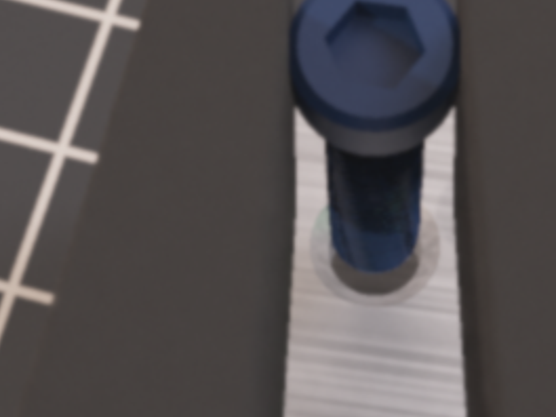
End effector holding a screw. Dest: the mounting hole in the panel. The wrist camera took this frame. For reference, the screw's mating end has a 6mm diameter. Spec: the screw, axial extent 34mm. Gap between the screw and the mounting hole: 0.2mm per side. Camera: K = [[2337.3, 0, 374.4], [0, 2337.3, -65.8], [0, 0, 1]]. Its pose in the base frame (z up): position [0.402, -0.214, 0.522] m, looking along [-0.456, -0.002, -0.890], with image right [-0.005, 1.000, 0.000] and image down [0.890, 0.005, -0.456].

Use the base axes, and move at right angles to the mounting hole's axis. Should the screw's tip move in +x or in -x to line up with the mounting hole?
-x
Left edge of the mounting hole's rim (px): [327, 245]
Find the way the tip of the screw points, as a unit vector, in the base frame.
[-0.06, 0.00, -1.00]
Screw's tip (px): [374, 231]
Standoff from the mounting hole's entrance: 7.1 mm
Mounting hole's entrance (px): [375, 245]
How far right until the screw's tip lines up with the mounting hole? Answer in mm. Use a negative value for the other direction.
0.0
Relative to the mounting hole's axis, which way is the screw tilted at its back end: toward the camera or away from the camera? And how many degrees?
3° toward
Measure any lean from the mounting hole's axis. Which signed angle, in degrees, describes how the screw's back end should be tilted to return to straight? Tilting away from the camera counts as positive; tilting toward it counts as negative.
+3°
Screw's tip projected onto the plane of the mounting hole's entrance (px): [374, 267]
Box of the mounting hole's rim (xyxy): [328, 200, 422, 290]
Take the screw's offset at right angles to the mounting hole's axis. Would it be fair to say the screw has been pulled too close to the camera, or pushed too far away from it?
pulled
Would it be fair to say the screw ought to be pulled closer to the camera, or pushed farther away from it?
pushed
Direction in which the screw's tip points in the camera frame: [0.00, 0.40, 0.92]
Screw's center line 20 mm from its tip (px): [374, 133]
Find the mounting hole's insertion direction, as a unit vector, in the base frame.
[0.00, 0.00, -1.00]
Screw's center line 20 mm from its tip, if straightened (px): [374, 113]
